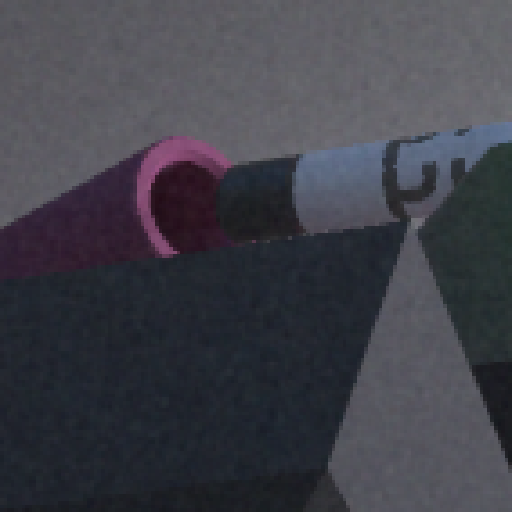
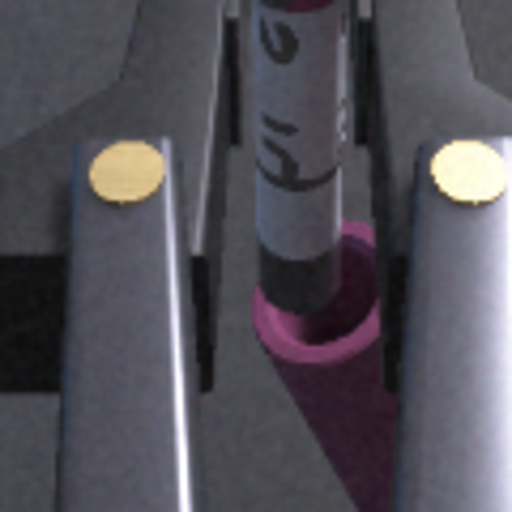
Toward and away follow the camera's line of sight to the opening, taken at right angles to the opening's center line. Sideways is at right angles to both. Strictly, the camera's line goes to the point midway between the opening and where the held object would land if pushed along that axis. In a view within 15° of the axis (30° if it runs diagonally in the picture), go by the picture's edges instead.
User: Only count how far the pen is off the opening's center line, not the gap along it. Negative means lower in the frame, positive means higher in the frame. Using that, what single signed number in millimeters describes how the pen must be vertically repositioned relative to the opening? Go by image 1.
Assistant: +1.6 mm

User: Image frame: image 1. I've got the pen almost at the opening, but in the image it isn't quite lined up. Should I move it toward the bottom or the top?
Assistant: top

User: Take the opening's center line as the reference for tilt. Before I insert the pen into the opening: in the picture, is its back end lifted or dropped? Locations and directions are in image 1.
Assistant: Dropped

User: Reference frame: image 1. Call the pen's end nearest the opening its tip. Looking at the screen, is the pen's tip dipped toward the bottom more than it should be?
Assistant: No

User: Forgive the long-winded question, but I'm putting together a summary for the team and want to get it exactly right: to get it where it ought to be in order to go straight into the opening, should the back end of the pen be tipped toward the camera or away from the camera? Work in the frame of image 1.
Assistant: Toward

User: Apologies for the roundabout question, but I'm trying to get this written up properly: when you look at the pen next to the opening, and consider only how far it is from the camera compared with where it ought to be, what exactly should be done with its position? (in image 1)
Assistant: Move it farther from the camera

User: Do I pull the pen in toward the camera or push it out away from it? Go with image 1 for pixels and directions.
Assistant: Push it out away from the camera, 4.5 mm.

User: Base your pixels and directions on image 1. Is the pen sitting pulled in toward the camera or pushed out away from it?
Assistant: Pulled in toward the camera, 4.5 mm.
